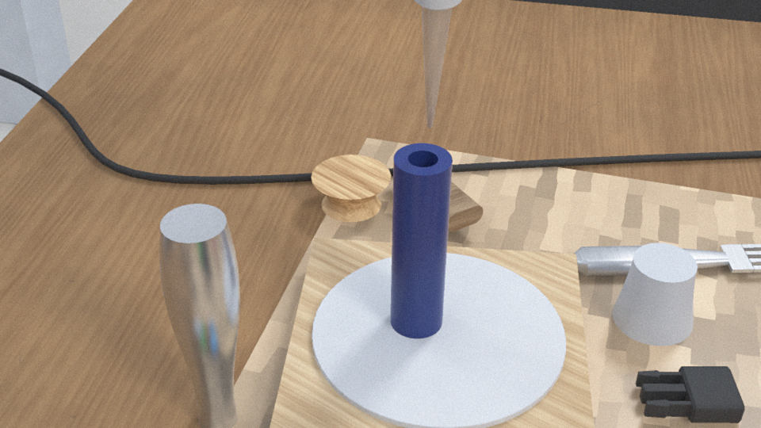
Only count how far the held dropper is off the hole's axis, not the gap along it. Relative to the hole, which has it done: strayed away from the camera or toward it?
away
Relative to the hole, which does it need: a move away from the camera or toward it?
toward
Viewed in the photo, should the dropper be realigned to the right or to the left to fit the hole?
Left
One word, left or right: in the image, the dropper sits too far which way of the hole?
right
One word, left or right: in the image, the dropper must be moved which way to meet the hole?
left
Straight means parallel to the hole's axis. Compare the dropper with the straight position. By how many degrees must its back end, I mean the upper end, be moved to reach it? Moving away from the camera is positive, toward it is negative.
+8°
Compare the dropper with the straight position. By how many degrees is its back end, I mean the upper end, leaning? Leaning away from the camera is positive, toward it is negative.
-8°
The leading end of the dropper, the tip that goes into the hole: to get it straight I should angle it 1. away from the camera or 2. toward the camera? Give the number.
2
